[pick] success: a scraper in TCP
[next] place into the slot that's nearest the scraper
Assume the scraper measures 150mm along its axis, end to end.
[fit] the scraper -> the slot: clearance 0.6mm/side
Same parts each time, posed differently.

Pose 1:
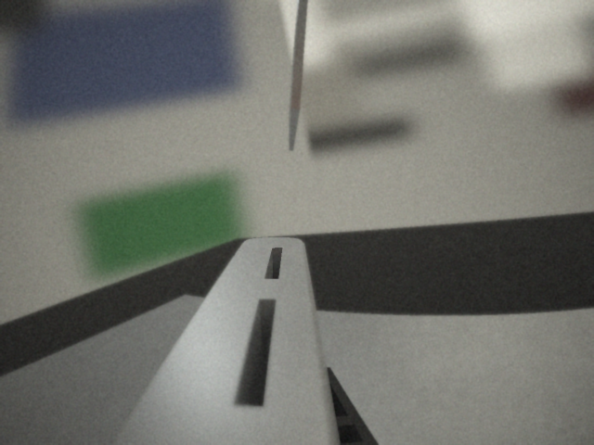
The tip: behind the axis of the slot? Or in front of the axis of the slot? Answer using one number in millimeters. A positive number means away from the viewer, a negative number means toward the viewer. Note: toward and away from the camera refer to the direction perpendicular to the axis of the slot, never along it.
-2.3
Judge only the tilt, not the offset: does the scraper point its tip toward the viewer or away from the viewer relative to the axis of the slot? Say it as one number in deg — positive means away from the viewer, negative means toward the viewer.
8
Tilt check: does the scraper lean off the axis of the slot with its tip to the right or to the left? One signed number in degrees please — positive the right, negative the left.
-4

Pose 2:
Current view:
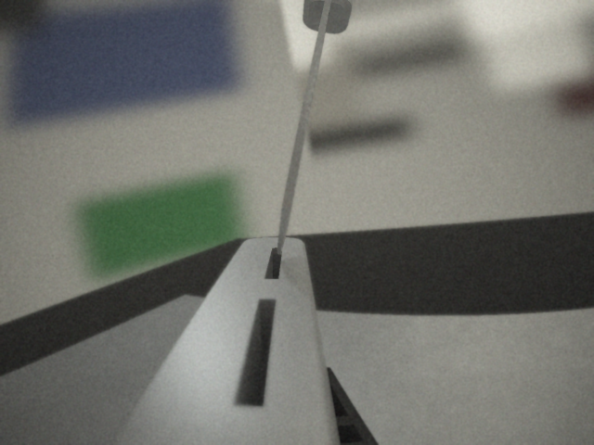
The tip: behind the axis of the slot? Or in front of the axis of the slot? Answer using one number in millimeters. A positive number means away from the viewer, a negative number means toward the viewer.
-2.9
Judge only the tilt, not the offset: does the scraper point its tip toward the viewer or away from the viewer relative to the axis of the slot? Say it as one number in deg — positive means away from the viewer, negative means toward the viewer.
-18
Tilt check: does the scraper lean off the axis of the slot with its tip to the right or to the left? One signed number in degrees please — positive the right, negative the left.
-12
